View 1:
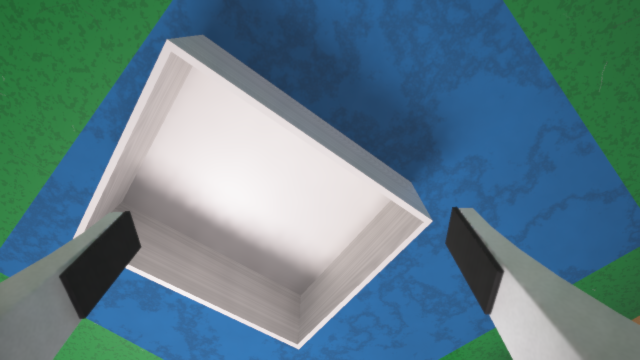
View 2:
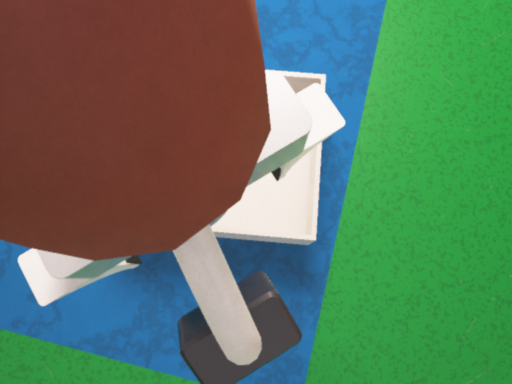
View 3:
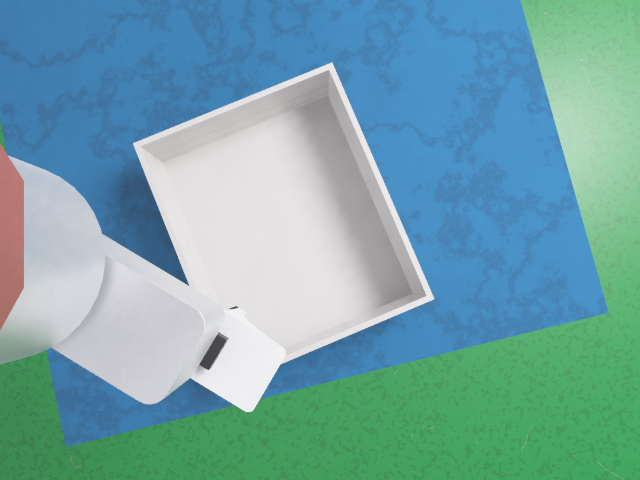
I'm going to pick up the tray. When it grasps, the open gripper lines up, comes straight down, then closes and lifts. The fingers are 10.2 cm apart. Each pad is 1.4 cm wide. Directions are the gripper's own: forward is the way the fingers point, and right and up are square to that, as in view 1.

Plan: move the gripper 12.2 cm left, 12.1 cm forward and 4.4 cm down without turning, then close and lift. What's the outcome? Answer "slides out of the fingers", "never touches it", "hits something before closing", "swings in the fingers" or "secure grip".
secure grip

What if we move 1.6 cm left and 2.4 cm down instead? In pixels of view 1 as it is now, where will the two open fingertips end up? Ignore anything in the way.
(109, 284) and (392, 280)

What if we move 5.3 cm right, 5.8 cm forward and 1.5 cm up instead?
(304, 129) and (523, 126)

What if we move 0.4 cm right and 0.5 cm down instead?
(151, 241) and (456, 238)

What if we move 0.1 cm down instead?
(137, 231) and (447, 227)

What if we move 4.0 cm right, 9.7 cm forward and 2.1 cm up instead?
(284, 97) and (465, 95)

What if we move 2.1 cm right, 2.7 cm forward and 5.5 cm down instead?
(238, 290) and (452, 288)

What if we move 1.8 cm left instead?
(82, 229) and (393, 226)

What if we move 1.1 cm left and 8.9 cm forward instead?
(195, 139) and (373, 137)
